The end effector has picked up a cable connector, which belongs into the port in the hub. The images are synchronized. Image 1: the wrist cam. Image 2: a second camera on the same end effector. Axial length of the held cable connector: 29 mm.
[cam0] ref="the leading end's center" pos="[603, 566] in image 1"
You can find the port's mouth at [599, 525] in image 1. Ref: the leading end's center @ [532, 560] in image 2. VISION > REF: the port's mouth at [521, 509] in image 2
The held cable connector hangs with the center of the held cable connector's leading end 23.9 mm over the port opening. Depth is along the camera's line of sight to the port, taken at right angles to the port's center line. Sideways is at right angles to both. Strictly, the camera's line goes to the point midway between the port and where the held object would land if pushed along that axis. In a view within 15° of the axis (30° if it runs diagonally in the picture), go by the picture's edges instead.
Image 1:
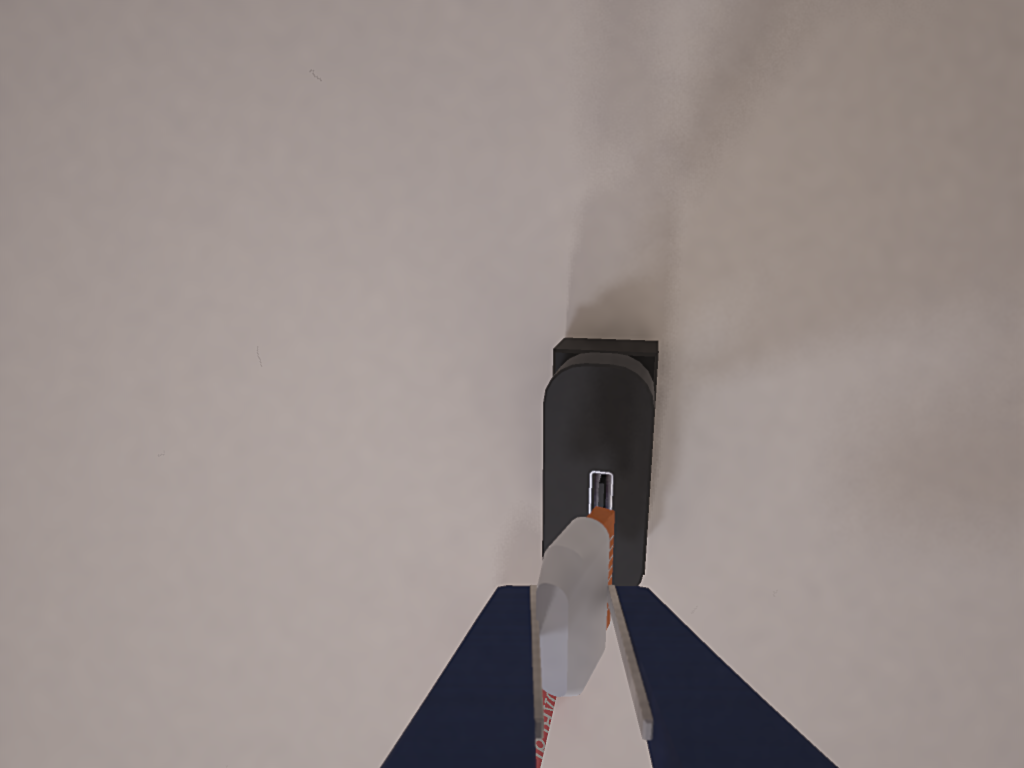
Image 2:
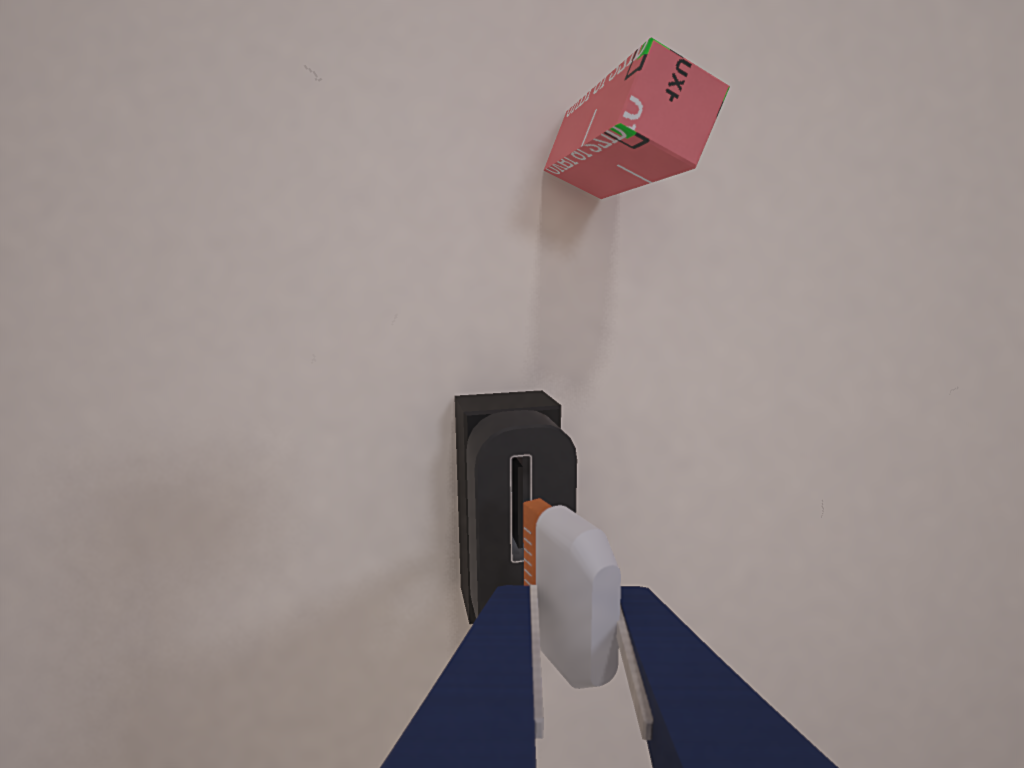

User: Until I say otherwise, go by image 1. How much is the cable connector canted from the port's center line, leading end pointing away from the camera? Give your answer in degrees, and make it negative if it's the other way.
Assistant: -3
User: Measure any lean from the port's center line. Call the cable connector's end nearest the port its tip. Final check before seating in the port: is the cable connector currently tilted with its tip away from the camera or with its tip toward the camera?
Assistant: It is tilted with its tip 3° toward the camera.
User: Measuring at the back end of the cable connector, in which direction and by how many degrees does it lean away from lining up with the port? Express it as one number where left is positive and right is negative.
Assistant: +15°
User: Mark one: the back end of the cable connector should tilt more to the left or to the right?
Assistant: right
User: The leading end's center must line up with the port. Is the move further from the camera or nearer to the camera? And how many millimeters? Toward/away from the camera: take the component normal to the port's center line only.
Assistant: further, 2.5 mm
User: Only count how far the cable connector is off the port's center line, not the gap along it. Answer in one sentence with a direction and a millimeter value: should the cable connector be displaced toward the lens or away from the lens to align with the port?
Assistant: It should be displaced 2.5 mm away from the lens.
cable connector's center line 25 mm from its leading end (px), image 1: [560, 628]
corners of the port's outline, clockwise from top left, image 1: [591, 472], [611, 474], [607, 575], [588, 572]
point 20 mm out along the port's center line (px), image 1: [591, 563]
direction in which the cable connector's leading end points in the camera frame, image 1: [0.51, -0.24, 0.83]
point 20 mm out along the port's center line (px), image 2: [540, 543]
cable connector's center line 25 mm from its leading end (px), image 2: [592, 615]
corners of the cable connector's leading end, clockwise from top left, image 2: [522, 501], [540, 497], [540, 615], [524, 621]
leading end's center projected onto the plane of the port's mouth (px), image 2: [510, 517]
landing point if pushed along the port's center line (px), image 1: [611, 519]
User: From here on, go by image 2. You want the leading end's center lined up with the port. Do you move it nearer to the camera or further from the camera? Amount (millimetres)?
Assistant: nearer, 0.6 mm
